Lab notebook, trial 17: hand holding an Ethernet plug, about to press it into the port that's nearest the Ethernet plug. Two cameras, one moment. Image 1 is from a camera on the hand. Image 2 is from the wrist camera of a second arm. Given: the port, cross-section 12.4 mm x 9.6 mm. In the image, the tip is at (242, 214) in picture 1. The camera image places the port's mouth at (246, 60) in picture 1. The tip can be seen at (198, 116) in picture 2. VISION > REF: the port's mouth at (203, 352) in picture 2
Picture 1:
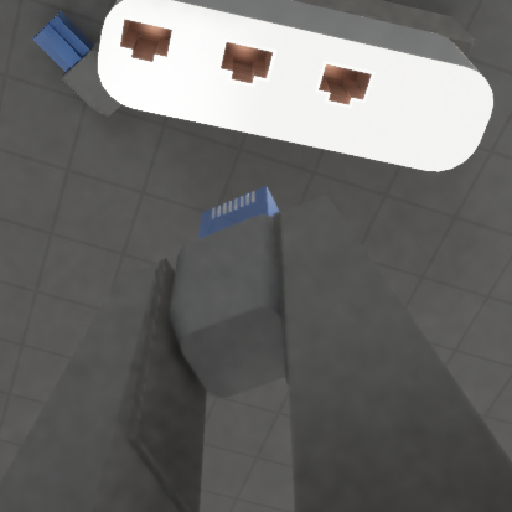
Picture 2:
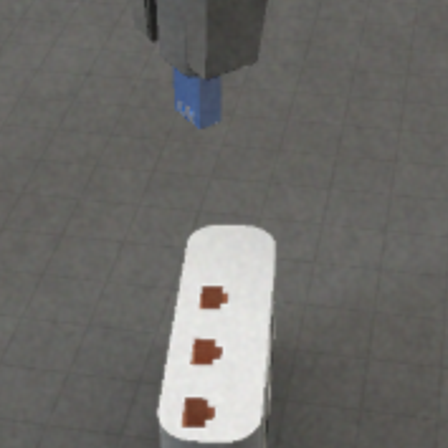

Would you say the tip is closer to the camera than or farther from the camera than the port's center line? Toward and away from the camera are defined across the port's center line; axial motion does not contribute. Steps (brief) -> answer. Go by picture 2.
Picture 2: tip at (198, 116), port at (203, 352)
Picture 1: tip at (242, 214), port at (246, 60)
Let g be the gap along the axis, d the offset away from picture 2's camera, and s the offset to the right in picture 2
s ≈ 0.6 mm
In picture 2 it looks 59.3 mm out along the axis: 0.74 g + 0.68 d = 59.3
In picture 1 it looks -1.0 mm across the axis (right is positive): 0.99 d - 0.12 s = -1.0
Solving: g = 81.0 mm, d = -0.9 mm
Final answer: Closer
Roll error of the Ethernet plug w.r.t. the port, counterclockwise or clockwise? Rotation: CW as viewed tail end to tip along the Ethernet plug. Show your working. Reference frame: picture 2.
Across its tip, its midline runs from (183, 121) to (212, 111)
Matched to the port, that would run from (180, 115) to (215, 116)
So it's rolled about 38° counterclockwise
Final answer: Counterclockwise
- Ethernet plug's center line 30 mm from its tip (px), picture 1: (241, 329)
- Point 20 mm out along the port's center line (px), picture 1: (246, 86)
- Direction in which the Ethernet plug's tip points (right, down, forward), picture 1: [0.01, -0.46, 0.89]
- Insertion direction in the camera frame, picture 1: [0.01, -0.46, 0.89]
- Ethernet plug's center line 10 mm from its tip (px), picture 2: (197, 79)
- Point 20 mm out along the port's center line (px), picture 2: (201, 302)
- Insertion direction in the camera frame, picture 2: [0.01, 0.67, 0.74]
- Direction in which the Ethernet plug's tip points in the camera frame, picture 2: [0.01, 0.67, 0.74]
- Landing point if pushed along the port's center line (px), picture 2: (205, 353)
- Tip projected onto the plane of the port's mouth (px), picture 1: (242, 62)
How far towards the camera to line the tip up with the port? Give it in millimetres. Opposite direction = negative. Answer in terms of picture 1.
0.5
